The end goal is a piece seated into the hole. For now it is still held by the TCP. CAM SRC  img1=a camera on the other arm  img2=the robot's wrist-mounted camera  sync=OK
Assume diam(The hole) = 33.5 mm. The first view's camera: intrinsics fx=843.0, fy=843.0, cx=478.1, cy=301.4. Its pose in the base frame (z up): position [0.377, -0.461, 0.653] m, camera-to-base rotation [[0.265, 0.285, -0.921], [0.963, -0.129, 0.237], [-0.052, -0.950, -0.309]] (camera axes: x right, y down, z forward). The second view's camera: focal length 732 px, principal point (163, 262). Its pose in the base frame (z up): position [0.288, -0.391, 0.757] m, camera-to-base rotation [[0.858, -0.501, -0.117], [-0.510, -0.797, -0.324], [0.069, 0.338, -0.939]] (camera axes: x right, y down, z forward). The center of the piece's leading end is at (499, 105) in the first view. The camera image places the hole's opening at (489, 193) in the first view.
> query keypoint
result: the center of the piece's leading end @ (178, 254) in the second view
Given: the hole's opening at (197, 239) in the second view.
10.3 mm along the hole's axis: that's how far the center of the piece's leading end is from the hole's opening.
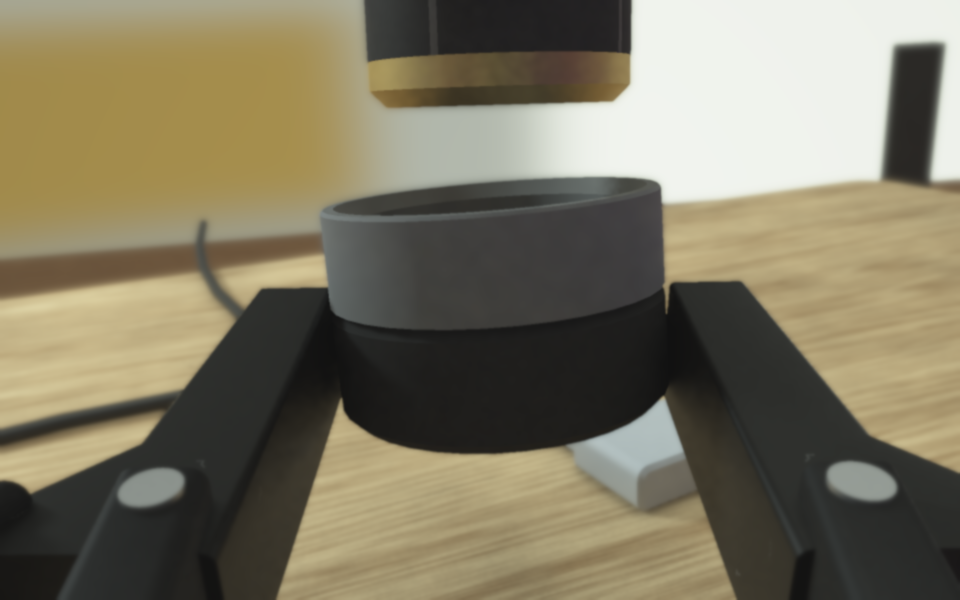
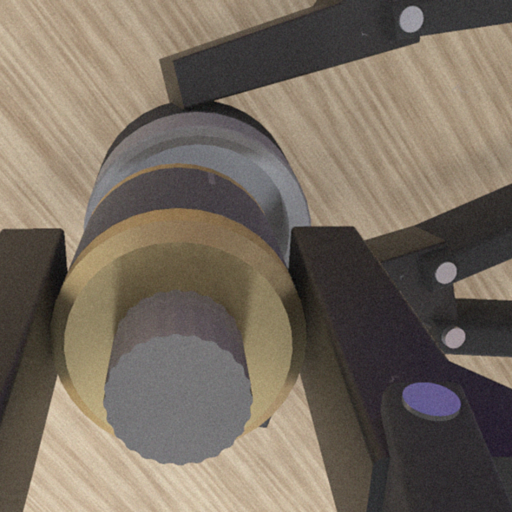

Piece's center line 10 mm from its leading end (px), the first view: (498, 18)
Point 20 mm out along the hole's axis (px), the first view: (475, 20)
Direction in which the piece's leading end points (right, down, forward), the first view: [0.03, 0.97, 0.23]
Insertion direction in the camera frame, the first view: [0.08, 0.97, 0.21]
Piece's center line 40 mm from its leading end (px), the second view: (177, 369)
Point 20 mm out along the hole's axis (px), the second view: (200, 286)
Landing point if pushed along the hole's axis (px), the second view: (178, 232)
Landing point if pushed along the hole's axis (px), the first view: (506, 190)
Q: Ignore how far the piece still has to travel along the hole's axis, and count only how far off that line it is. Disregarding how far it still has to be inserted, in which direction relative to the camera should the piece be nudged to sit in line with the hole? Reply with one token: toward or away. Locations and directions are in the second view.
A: away
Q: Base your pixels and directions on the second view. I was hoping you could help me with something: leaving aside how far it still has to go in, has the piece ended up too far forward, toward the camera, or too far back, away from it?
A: forward
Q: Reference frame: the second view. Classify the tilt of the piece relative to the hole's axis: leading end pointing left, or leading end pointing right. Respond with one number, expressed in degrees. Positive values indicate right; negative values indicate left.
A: 0
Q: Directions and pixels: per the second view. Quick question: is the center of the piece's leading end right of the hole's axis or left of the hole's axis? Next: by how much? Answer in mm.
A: Left, 3.4 mm
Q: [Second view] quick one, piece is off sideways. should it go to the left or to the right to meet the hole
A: to the right
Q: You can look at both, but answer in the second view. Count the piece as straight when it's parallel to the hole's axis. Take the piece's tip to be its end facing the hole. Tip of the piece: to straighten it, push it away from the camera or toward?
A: Toward
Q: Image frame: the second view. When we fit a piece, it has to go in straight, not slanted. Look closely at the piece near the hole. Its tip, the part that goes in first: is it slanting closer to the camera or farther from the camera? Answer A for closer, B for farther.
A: B
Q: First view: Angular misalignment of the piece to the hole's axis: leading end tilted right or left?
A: Left
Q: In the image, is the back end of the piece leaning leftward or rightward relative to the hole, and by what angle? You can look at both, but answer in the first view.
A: Rightward, 3°
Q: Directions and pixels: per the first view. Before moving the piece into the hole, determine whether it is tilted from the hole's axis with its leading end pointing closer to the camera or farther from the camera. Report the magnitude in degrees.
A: Farther, 1 degree
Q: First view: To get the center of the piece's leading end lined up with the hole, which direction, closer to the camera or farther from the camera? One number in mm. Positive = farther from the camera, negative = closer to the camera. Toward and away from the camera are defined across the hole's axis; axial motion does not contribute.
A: -3.0
